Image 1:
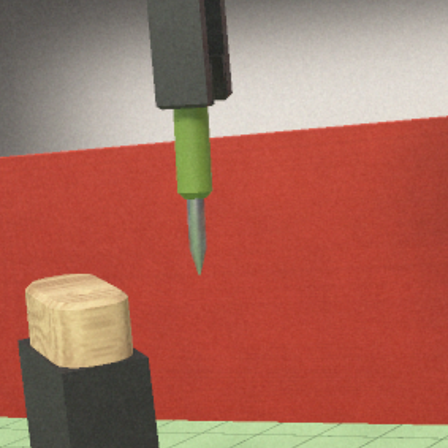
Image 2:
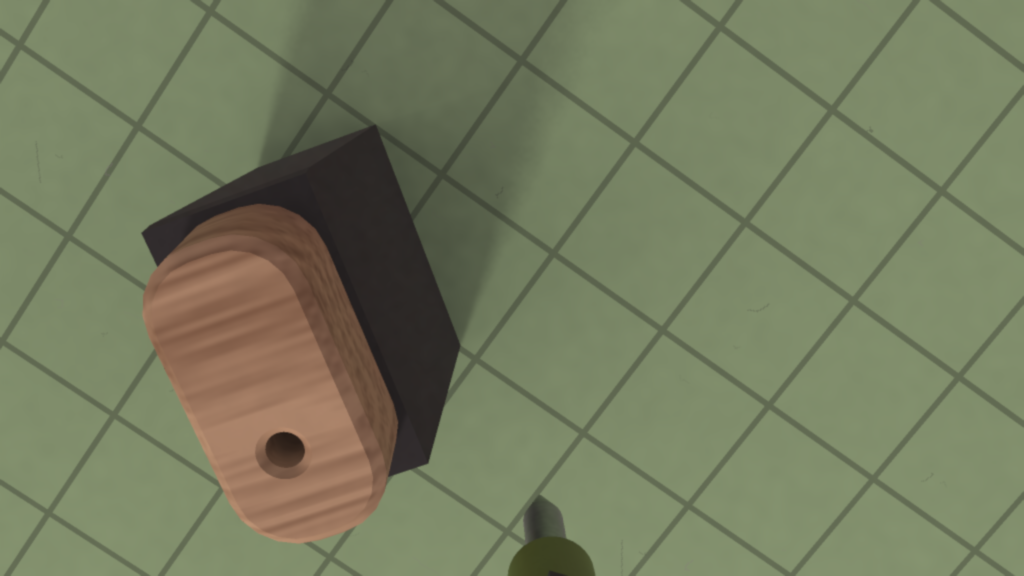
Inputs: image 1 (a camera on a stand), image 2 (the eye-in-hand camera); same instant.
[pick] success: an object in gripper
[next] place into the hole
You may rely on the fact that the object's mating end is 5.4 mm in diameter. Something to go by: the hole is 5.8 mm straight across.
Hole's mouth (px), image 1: (80, 292)
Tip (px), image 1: (199, 274)
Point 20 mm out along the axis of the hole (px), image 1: (74, 228)
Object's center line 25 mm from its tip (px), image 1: (195, 192)
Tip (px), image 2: (539, 497)
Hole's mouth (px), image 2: (283, 453)
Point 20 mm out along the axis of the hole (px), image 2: (255, 521)
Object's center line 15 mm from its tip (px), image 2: (546, 541)
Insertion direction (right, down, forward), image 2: [0.00, -0.30, 0.95]
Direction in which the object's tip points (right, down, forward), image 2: [-0.03, -0.22, 0.98]
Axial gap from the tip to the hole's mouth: 3.2 mm
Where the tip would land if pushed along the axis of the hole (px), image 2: (539, 487)
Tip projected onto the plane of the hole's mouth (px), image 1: (200, 284)

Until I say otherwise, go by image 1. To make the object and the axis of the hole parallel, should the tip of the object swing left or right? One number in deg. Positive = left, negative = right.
-2

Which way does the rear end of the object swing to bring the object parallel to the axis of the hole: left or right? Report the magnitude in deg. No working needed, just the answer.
Left, 2°

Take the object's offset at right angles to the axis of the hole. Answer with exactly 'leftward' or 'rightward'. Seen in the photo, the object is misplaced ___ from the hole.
rightward

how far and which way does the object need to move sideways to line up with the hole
36.6 mm left

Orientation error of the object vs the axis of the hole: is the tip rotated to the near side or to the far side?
Near side

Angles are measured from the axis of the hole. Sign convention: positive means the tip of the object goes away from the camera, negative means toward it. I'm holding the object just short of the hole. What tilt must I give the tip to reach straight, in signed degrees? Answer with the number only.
5

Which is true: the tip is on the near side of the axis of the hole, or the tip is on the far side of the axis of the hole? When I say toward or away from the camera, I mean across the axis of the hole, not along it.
Near side

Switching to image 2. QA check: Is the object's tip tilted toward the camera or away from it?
The tip is tilted 6° away from the camera.
